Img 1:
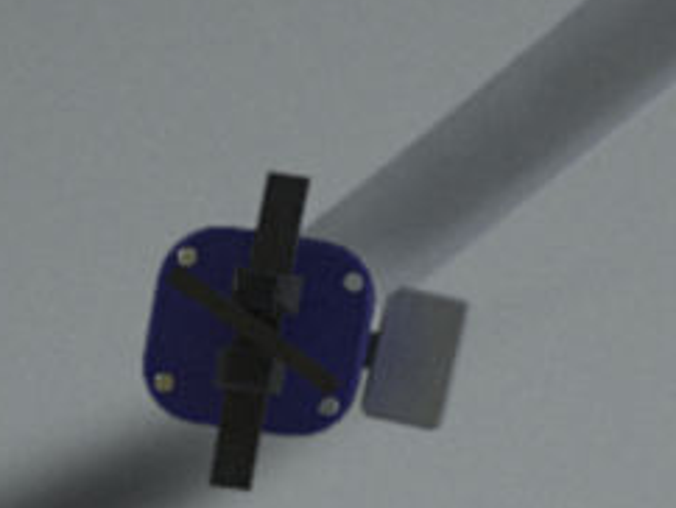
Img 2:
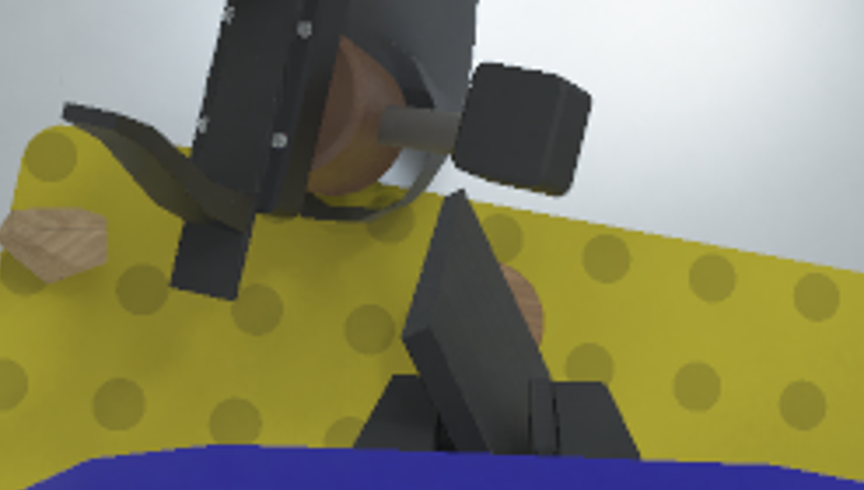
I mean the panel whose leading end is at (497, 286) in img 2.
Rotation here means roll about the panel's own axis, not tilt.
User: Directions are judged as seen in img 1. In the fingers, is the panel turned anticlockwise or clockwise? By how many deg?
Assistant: 27° clockwise

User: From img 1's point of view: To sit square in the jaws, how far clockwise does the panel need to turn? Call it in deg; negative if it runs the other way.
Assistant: -27

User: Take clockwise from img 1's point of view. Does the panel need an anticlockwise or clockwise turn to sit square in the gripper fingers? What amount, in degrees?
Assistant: 27° anticlockwise

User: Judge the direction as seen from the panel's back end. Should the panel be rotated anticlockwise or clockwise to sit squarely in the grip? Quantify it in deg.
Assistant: 27° clockwise
